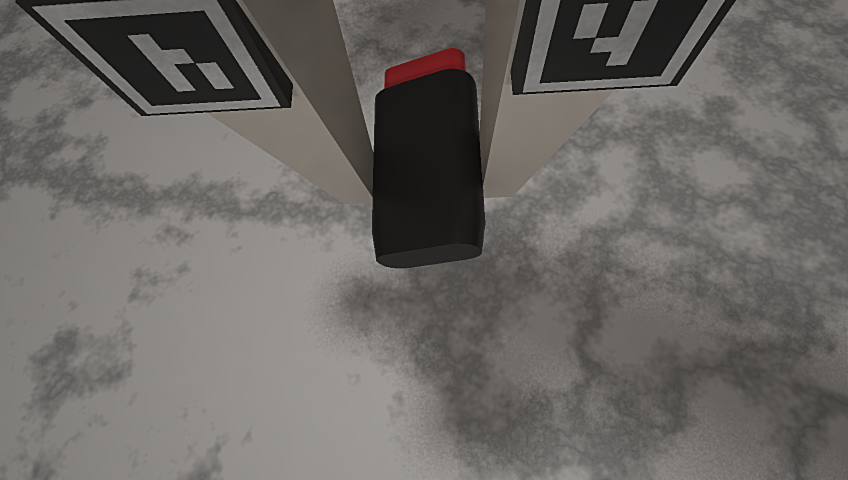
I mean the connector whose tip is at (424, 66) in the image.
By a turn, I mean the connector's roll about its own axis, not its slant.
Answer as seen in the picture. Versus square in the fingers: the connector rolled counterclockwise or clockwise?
Counterclockwise
